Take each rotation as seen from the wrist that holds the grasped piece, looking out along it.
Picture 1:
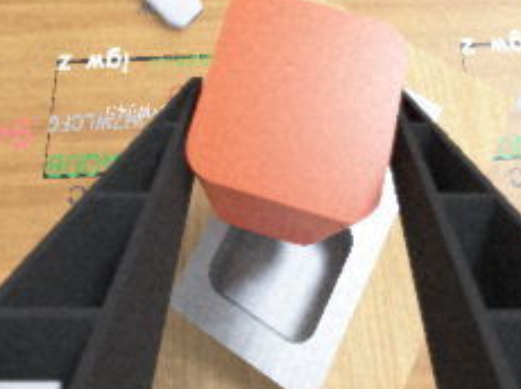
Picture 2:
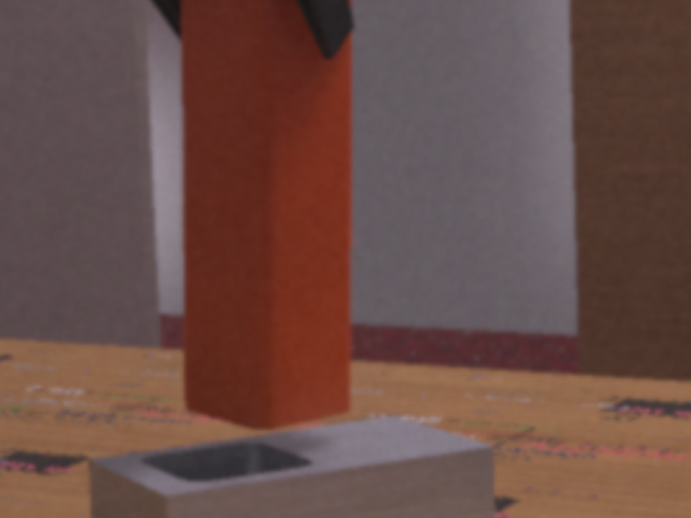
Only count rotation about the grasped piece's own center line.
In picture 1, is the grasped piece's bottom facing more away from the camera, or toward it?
away

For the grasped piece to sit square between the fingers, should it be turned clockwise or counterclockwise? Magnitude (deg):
counterclockwise, 15°
